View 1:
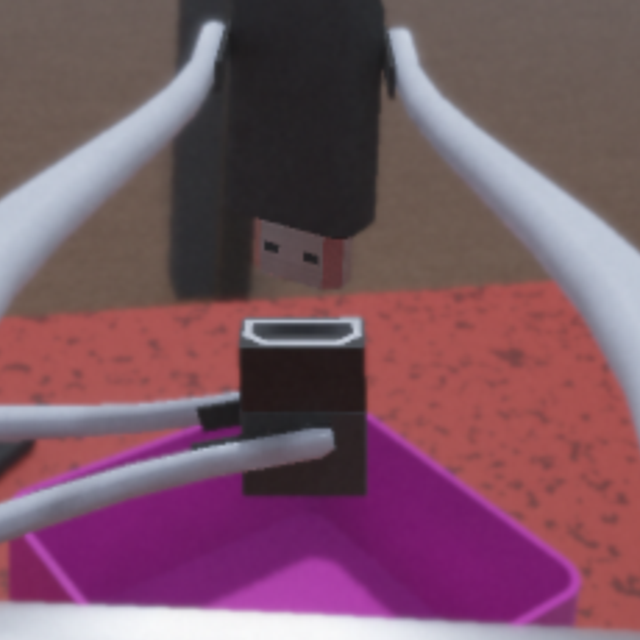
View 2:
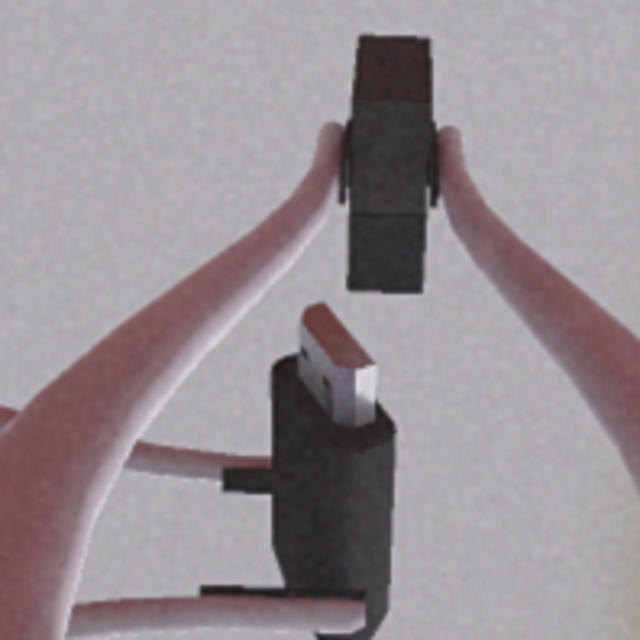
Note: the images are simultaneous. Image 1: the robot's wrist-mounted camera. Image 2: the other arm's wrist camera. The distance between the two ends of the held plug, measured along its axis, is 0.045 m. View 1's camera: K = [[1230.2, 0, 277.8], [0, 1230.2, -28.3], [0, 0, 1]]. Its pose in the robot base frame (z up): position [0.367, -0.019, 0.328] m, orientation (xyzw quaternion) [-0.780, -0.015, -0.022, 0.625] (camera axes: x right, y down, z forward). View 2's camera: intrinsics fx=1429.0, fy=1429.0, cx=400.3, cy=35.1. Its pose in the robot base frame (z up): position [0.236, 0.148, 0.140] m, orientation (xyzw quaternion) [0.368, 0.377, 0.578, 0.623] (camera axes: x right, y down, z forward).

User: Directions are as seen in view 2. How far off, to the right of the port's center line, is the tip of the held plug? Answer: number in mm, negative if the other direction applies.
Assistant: -6.1
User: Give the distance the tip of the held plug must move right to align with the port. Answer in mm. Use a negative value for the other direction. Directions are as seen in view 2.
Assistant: 6.1
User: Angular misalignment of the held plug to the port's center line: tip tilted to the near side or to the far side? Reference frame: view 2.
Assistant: near side
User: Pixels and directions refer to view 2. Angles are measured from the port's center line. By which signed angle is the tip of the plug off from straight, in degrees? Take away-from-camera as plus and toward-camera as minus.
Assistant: -3°
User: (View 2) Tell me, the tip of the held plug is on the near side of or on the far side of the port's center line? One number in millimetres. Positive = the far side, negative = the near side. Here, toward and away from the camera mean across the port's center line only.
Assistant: -0.1
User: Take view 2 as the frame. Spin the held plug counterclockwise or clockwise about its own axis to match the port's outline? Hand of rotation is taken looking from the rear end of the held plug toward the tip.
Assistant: counterclockwise
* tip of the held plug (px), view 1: (298,275)
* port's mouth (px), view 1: (302,332)
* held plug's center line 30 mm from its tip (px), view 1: (305,66)
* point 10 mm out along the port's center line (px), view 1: (301,268)
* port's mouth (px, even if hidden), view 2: (386,251)
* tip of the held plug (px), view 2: (333,335)
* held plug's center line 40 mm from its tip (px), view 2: (328,581)
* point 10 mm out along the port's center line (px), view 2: (383,323)
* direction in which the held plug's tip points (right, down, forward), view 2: [0.03, -0.91, -0.42]
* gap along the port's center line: 11.8 mm
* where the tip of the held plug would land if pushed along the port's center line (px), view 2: (335,250)
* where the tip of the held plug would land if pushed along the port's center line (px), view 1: (300,353)
